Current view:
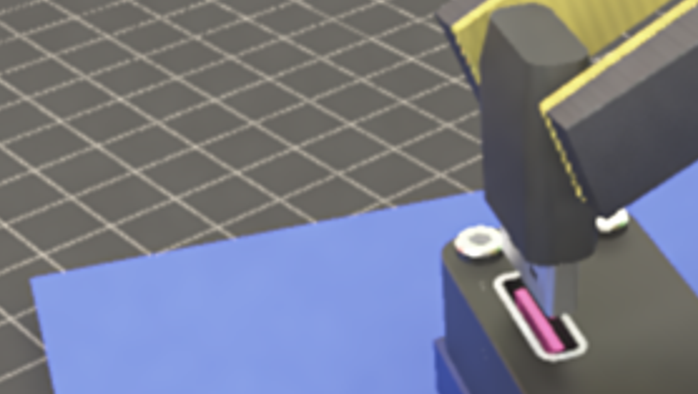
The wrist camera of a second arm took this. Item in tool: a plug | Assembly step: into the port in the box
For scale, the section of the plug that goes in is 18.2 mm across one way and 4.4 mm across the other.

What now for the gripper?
It's lined up and straight, so push it straight in.

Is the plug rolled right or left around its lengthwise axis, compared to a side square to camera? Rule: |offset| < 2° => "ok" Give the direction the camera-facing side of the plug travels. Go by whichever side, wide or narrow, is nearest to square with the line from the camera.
Right

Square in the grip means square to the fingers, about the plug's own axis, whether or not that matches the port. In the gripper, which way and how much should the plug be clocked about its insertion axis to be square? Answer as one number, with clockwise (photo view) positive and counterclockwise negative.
-7.2°

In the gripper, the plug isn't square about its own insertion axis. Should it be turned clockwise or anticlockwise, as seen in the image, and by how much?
anticlockwise, 7.2°

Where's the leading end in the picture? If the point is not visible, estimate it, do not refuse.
(538, 278)

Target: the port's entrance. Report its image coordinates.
(539, 314)

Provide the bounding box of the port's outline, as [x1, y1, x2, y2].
[502, 275, 578, 355]

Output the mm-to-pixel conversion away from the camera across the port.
4.4

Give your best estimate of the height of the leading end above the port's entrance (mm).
5.5 mm

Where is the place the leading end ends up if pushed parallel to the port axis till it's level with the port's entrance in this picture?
(538, 314)
